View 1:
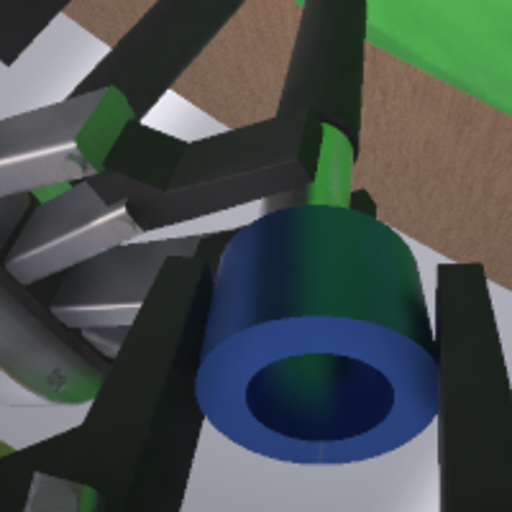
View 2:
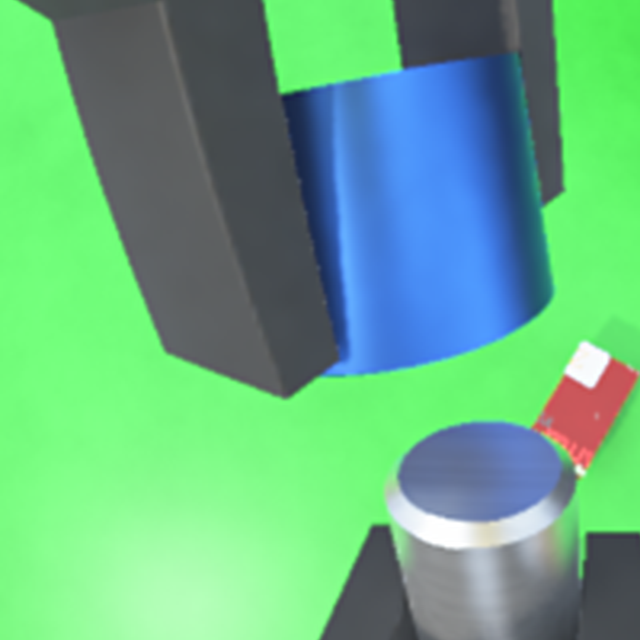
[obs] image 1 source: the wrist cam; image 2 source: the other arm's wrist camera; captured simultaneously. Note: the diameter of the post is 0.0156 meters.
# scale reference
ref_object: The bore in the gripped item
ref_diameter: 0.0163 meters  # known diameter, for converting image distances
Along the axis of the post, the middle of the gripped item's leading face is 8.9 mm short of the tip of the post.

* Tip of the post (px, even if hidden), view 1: (294, 285)
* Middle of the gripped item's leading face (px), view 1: (318, 285)
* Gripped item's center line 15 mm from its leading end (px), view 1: (319, 366)
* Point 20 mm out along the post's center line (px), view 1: (280, 393)
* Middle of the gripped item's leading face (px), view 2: (399, 314)
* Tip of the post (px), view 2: (478, 468)
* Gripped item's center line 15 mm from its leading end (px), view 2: (366, 142)
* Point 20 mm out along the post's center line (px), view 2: (451, 238)
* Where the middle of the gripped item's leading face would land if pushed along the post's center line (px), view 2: (413, 399)
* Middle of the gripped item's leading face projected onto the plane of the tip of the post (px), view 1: (323, 238)
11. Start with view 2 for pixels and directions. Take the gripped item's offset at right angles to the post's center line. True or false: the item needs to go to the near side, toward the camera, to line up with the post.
True
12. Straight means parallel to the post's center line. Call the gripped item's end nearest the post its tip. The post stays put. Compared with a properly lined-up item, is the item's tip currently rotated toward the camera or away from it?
The tip is rotated 10° toward the camera.
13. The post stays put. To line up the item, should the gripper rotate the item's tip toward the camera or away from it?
Rotate the tip 10° away from the camera.
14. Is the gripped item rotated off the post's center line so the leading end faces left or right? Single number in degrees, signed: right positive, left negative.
4
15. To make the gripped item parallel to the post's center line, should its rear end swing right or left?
Right
